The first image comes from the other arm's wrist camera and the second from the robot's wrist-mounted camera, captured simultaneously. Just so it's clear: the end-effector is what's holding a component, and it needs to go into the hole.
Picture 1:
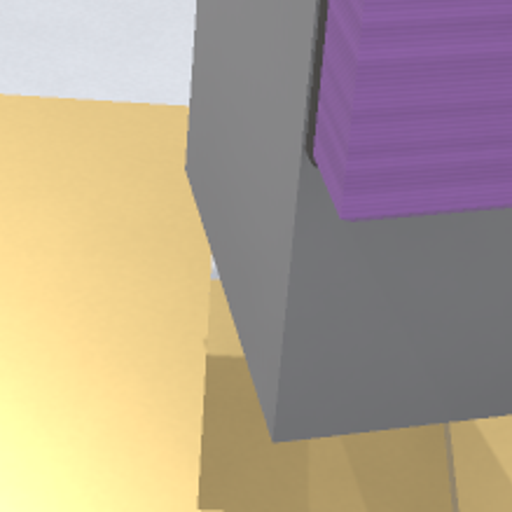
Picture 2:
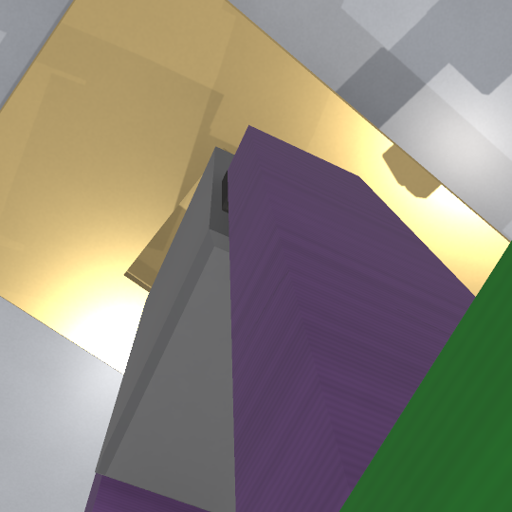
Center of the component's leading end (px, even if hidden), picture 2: (224, 243)
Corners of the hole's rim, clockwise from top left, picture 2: (223, 147), (299, 206), (198, 326), (123, 274)
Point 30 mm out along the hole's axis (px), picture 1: (357, 73)
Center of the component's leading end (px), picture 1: (336, 293)
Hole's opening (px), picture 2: (210, 241)
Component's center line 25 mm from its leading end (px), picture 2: (223, 295)
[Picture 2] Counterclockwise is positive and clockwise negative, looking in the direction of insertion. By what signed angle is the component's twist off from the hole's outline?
+13.5°
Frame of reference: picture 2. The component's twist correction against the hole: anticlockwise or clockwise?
The twist correction is clockwise.
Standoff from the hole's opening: 11 mm
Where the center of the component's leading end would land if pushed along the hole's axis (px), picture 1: (324, 398)
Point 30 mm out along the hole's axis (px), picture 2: (206, 299)
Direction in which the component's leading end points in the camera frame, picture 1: [-0.09, 0.91, 0.41]
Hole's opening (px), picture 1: (325, 361)
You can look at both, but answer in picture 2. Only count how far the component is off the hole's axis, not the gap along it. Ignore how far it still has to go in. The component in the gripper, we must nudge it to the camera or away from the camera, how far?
Away from the camera, 4 mm.
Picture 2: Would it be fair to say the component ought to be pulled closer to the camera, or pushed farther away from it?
pushed
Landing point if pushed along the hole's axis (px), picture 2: (224, 225)
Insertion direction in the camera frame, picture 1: [-0.09, 0.91, 0.41]
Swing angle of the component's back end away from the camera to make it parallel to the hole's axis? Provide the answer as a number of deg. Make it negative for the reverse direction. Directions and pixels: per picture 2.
0.0
